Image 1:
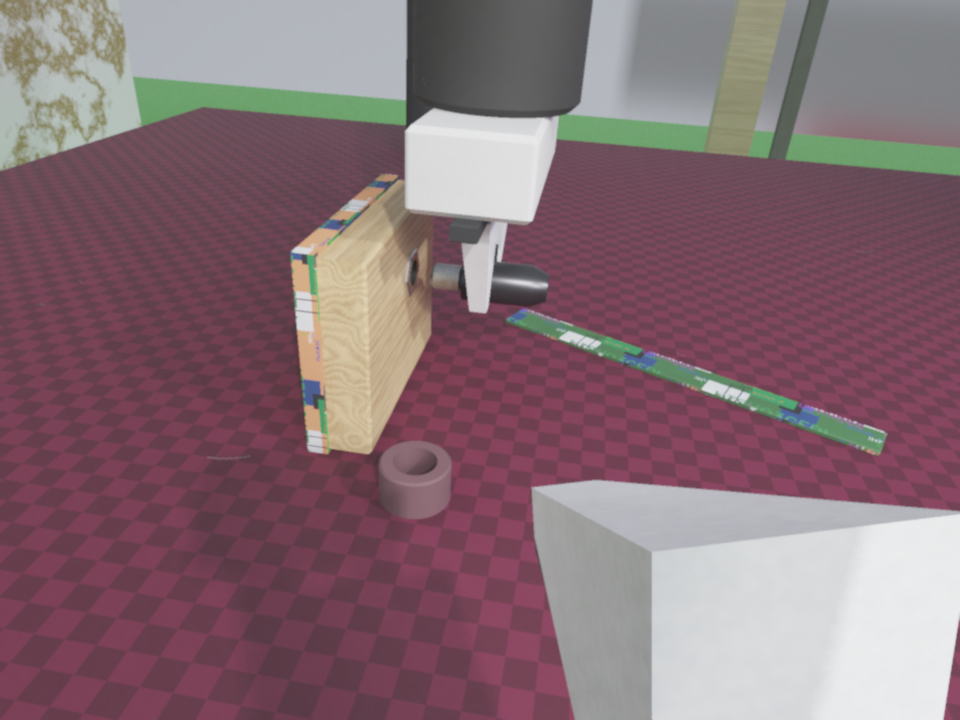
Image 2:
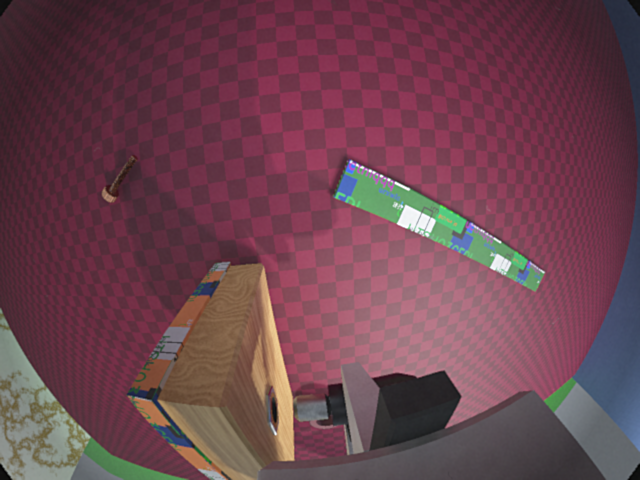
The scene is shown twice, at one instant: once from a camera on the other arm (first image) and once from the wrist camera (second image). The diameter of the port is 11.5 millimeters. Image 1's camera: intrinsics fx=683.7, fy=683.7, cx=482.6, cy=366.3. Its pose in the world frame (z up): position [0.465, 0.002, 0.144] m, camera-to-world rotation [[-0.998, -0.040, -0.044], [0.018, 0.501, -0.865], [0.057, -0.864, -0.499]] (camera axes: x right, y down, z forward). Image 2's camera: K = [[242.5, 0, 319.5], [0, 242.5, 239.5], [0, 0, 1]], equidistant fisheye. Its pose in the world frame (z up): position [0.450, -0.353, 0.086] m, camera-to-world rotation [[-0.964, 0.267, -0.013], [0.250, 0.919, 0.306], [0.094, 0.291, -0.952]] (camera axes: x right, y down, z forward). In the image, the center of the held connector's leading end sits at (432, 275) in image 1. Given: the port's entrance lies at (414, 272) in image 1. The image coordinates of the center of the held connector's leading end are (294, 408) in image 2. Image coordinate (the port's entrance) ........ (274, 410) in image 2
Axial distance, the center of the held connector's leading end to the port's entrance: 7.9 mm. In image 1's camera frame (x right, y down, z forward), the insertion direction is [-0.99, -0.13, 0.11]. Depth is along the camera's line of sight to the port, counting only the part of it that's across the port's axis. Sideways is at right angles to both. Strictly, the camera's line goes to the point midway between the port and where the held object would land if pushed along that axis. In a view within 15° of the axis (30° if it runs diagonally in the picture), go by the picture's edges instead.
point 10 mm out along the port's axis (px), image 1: (436, 275)
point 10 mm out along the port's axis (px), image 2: (299, 408)
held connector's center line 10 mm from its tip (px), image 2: (320, 406)
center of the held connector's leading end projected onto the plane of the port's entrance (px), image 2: (274, 409)
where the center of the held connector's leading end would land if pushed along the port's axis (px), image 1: (414, 273)
